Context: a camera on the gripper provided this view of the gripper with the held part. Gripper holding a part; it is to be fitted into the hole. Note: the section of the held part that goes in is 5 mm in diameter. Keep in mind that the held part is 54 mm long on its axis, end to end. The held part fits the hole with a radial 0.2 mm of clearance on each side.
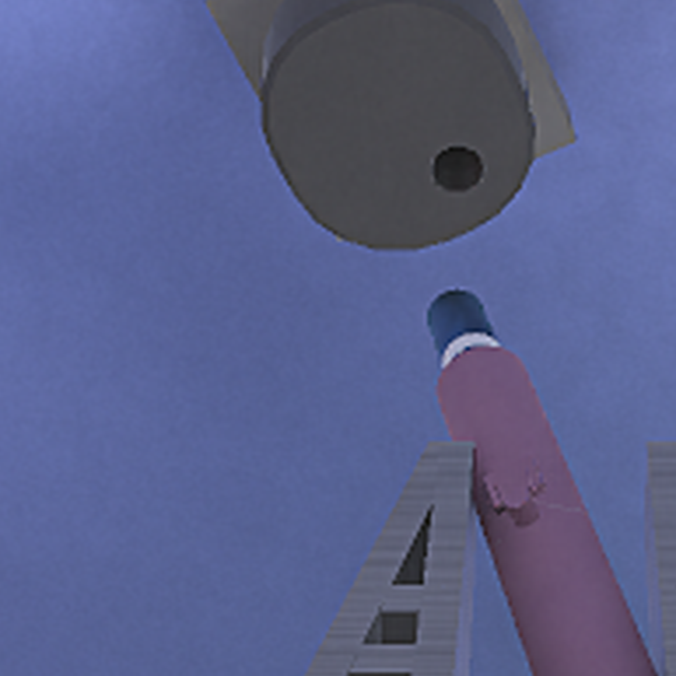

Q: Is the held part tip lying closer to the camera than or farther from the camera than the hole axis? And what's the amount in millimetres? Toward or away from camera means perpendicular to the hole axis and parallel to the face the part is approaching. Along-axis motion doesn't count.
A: 5.6 mm closer

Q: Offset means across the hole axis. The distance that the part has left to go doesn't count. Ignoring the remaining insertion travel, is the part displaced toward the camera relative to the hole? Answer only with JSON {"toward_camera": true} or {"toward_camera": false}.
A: {"toward_camera": true}

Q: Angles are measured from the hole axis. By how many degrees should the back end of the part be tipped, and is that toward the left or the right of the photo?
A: 8°, toward the left.

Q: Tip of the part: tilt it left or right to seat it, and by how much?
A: Right by 8°

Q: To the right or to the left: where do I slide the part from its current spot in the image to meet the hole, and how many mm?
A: To the right, 1.7 mm

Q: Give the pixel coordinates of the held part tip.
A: x=454, y=313

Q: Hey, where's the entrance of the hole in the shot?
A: x=457, y=169

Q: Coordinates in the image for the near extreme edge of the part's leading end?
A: x=452, y=288

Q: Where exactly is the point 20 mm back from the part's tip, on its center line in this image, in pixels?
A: x=503, y=440

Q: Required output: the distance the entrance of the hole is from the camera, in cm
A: 20.4 cm

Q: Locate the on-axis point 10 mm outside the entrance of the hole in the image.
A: x=462, y=213

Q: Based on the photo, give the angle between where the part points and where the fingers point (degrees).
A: 14

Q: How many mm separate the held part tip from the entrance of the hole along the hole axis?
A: 39.0 mm

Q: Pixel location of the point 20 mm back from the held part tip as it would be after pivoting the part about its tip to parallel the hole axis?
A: x=467, y=445

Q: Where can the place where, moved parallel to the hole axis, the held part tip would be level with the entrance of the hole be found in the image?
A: x=436, y=123
